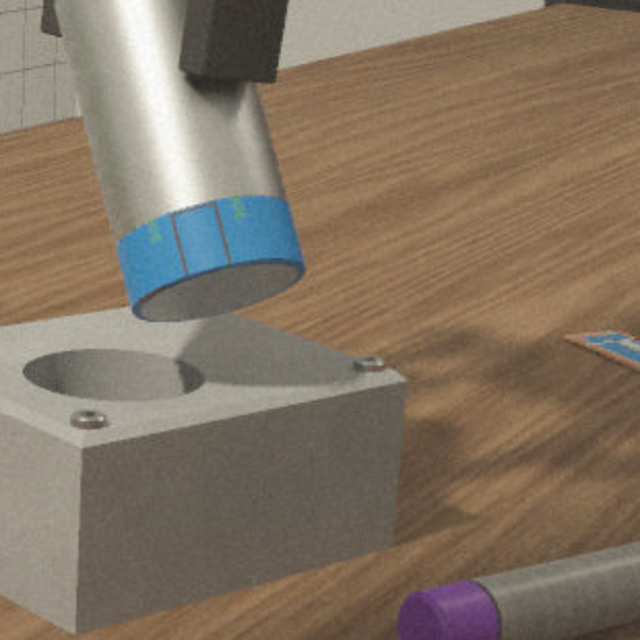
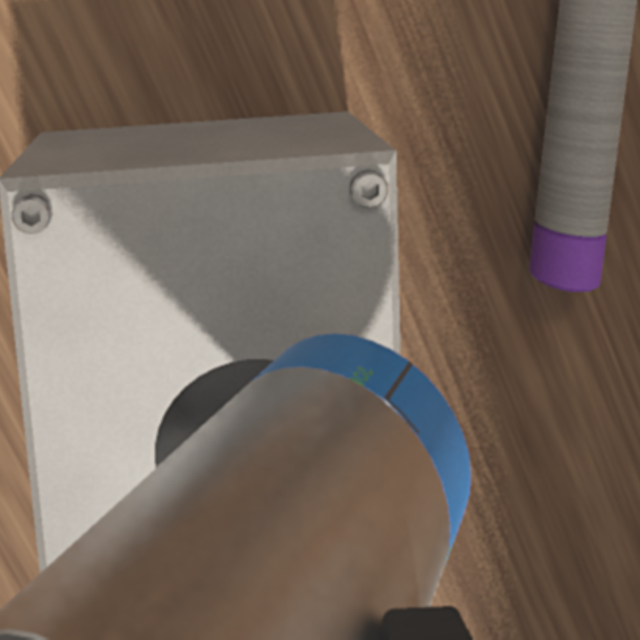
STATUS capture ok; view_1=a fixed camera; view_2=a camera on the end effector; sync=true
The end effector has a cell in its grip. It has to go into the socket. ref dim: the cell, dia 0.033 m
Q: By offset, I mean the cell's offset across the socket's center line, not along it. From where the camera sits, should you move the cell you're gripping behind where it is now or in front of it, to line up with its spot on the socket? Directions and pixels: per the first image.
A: Behind

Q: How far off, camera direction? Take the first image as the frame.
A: 3 mm too close to the camera.

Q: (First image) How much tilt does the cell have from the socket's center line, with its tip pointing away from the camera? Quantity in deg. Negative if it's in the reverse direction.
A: -30

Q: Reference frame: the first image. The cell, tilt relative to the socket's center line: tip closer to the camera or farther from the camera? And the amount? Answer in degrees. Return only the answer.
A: closer, 30°

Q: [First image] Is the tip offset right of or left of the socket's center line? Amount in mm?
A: right, 19 mm

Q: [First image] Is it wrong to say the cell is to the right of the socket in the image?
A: No

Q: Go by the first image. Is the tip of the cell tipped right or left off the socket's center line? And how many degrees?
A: right, 17°

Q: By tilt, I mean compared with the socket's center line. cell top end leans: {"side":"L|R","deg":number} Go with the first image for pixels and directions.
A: {"side":"L","deg":17}

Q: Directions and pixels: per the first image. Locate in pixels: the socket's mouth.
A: (114, 374)

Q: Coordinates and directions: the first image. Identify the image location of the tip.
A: (219, 293)

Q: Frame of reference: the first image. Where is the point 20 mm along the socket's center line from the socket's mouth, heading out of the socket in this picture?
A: (118, 269)

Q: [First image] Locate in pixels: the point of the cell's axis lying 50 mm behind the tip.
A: (154, 40)

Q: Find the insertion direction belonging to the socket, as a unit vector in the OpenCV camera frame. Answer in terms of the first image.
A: [-0.07, 0.93, 0.36]

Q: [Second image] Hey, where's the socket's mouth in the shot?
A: (252, 450)

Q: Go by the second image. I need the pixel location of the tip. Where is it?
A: (356, 442)

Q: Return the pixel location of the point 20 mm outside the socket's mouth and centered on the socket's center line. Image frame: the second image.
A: (265, 540)

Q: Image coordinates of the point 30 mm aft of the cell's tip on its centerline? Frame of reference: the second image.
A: (263, 579)

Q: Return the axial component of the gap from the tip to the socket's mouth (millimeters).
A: 17 mm

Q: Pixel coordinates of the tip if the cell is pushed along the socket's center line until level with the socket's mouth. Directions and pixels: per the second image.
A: (332, 377)

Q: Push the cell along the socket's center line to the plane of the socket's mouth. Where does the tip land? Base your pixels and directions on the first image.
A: (214, 384)

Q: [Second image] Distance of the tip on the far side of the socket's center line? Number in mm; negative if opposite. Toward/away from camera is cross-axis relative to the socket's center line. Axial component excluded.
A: -9

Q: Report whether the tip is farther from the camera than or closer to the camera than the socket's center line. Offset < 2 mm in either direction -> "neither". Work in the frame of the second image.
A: closer
